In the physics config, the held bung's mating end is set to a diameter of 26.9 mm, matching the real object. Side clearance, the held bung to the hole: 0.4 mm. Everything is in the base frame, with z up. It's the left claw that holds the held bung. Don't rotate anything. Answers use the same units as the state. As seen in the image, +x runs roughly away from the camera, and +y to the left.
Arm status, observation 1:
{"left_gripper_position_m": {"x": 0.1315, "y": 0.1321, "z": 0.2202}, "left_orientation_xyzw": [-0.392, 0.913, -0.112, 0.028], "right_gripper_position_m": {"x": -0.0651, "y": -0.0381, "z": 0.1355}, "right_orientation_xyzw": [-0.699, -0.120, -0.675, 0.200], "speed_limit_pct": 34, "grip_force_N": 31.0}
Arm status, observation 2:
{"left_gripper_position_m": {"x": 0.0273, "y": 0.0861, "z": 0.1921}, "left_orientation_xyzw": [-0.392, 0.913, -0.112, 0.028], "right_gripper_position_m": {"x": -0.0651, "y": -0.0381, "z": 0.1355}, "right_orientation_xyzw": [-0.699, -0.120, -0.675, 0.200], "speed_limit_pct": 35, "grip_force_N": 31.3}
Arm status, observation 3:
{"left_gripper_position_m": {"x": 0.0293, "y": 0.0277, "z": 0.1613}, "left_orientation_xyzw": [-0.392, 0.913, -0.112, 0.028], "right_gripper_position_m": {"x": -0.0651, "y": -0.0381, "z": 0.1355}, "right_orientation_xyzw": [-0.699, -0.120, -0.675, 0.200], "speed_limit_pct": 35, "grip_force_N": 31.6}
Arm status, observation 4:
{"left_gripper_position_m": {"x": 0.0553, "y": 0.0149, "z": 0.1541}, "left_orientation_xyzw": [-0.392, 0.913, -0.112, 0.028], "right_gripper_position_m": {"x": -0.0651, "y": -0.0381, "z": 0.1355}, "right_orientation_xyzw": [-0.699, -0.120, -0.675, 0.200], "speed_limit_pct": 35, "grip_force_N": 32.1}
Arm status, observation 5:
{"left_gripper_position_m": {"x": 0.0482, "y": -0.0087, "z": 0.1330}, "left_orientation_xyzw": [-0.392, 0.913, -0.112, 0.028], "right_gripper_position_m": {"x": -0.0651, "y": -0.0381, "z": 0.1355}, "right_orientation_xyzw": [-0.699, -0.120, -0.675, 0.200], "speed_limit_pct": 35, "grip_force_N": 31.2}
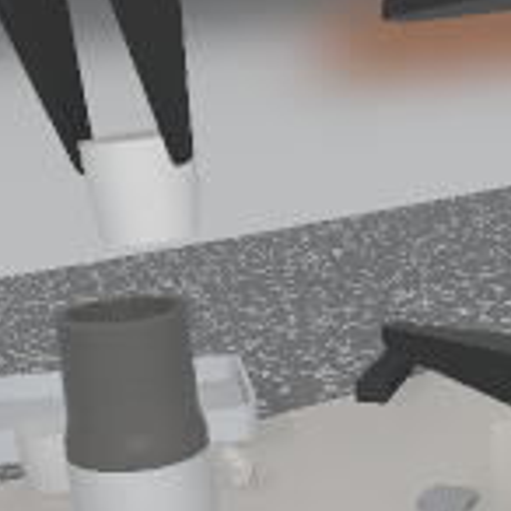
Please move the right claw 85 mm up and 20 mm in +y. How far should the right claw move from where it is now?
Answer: {"x": 0.0000, "y": 0.0200, "z": 0.0850}

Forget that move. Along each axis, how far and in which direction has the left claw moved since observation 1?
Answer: {"x": -0.0833, "y": -0.1408, "z": -0.0872}

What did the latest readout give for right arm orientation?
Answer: [-0.699, -0.120, -0.675, 0.200]
